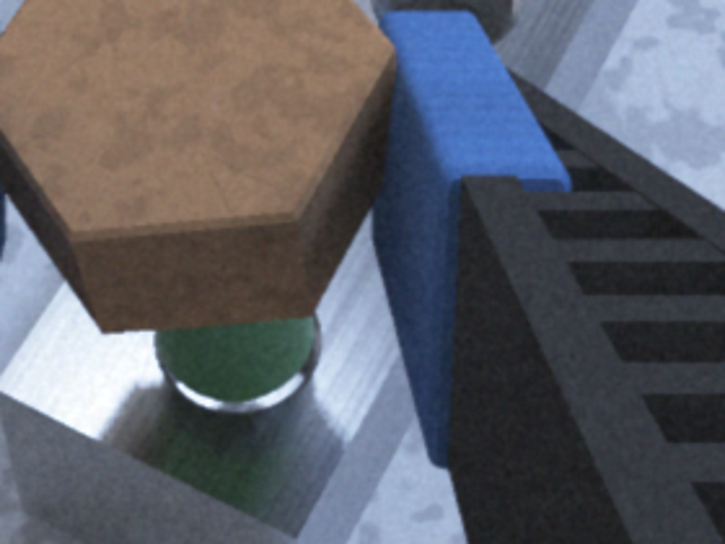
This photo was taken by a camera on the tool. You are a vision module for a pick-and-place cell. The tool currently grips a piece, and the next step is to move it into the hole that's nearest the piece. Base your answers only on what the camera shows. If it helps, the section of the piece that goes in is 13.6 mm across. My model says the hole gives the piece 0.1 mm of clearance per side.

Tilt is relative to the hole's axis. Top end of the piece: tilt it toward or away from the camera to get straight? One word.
away
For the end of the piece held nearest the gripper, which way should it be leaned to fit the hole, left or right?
right
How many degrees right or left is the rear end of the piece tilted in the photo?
6° left.
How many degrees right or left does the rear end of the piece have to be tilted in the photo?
6° right.
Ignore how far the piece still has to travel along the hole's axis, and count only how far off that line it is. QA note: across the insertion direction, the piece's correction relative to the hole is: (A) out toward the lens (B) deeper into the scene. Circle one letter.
B
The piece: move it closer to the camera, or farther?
Farther
